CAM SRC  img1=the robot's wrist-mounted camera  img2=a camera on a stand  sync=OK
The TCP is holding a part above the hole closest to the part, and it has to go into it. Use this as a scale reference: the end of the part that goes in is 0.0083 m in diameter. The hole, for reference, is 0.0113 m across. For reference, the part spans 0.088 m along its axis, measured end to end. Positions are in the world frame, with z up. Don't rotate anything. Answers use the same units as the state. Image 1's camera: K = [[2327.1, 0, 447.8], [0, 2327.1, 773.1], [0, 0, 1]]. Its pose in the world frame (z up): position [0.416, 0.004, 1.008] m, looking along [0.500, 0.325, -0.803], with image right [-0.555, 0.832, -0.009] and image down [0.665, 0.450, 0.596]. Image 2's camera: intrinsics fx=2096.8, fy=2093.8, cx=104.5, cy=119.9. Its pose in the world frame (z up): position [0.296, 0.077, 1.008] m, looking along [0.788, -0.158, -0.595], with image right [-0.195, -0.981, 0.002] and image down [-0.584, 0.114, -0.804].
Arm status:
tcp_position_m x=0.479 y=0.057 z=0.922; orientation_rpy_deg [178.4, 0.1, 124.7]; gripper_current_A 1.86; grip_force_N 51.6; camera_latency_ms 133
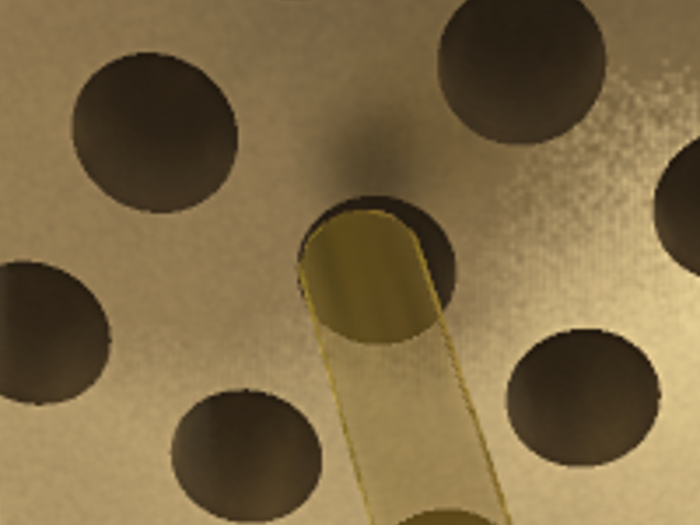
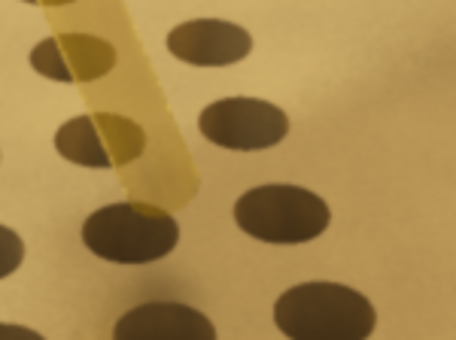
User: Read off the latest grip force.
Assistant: 51.6 N

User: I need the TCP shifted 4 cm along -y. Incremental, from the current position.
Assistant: x=0.000 y=-0.040 z=0.000
